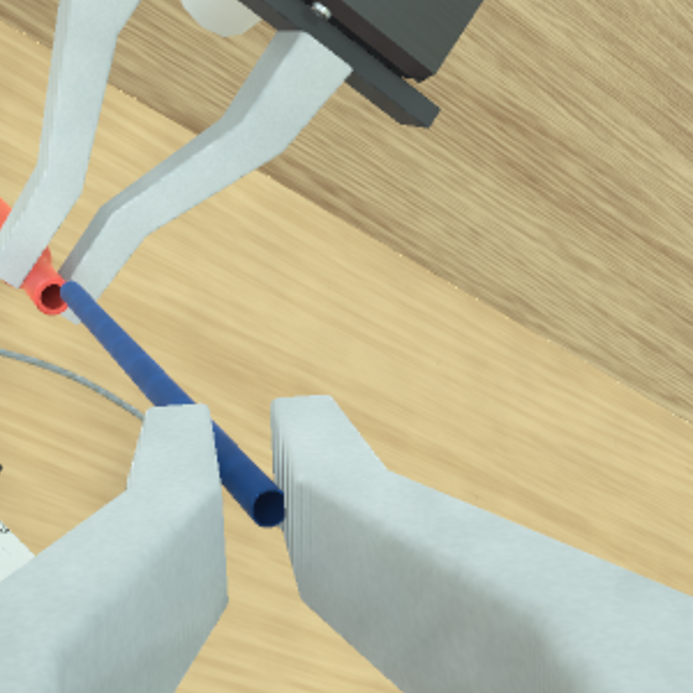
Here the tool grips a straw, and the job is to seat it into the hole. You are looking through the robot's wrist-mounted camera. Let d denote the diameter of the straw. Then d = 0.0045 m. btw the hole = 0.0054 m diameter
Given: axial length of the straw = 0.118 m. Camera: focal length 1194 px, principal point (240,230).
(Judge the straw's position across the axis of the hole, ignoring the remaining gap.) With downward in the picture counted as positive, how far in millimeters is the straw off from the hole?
-3 mm

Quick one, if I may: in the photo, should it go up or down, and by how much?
Down, 3 mm

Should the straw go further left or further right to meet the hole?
left

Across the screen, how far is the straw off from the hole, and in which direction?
2 mm to the right

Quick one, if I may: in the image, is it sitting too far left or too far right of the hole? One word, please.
right
